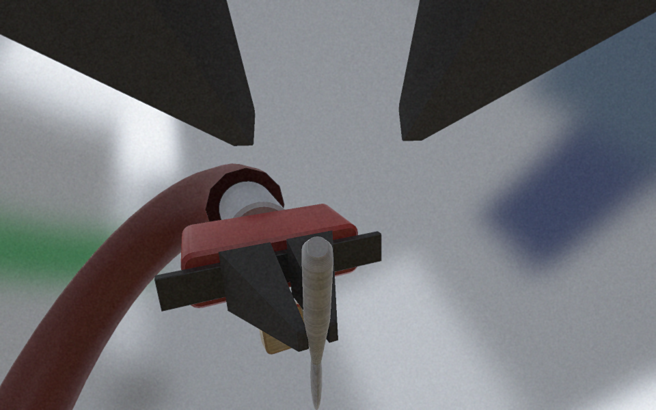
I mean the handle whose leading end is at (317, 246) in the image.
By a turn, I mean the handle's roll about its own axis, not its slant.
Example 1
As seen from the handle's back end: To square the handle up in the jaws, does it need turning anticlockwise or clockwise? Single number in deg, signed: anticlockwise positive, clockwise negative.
-17

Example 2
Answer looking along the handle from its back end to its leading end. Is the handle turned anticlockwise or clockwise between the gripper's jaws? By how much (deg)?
Anticlockwise, 17°

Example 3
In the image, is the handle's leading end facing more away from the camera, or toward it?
Toward

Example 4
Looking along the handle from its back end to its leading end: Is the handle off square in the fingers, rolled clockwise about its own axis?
No
